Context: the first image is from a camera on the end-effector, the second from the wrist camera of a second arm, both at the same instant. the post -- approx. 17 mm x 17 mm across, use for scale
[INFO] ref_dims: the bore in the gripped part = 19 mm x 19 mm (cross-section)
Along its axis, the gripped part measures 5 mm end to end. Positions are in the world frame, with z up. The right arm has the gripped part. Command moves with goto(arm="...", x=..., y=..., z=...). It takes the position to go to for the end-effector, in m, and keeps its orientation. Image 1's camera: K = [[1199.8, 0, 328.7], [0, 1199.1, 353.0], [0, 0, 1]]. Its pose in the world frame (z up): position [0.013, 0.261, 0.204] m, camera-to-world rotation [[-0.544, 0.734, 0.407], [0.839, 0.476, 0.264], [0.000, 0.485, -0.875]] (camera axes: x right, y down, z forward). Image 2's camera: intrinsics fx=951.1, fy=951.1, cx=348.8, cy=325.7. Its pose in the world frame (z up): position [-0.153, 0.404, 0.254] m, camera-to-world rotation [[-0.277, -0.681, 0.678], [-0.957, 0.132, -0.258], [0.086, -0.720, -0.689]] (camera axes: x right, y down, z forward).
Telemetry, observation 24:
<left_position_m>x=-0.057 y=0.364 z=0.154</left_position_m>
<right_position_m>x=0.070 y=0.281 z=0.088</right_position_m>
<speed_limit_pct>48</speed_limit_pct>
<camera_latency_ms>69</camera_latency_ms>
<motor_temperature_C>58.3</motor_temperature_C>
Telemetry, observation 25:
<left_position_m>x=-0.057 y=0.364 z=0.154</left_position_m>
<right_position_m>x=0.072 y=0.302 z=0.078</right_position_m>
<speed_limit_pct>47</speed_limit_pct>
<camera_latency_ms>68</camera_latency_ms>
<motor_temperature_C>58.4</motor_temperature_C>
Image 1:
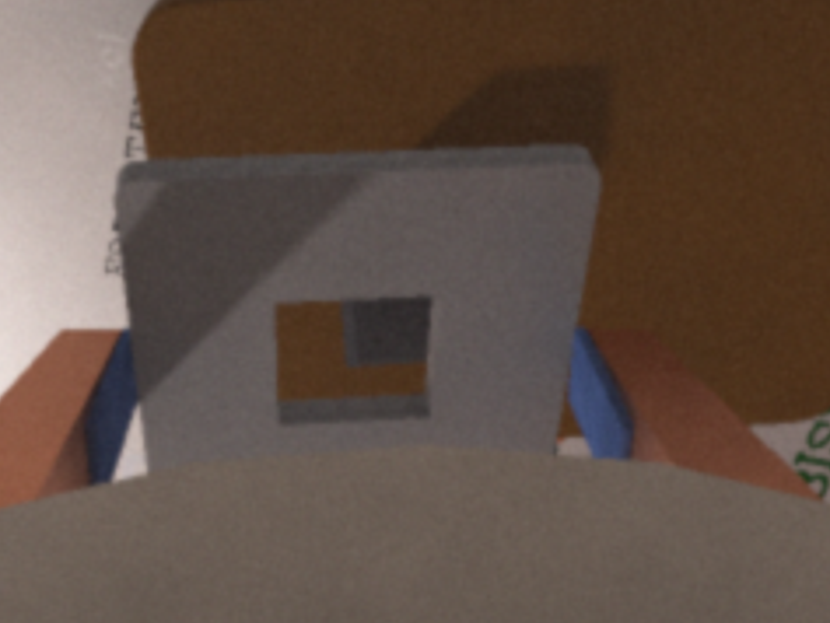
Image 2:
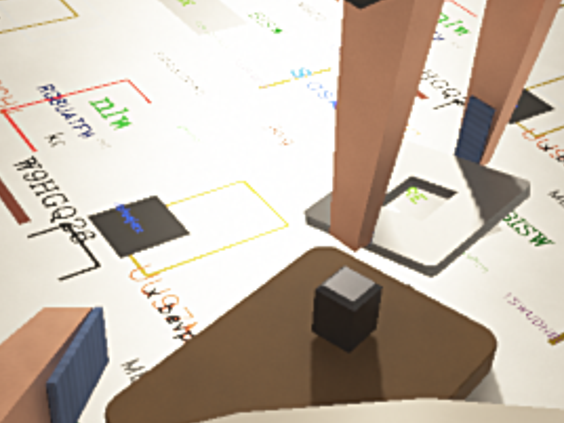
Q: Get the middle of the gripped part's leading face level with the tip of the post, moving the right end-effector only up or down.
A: goto(arm="right", x=0.072, y=0.302, z=0.040)
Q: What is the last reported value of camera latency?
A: 68 ms
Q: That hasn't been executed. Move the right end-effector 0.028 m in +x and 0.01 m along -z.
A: goto(arm="right", x=0.100, y=0.302, z=0.068)
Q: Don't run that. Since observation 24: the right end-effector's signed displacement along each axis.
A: x=0.002 y=0.021 z=-0.010
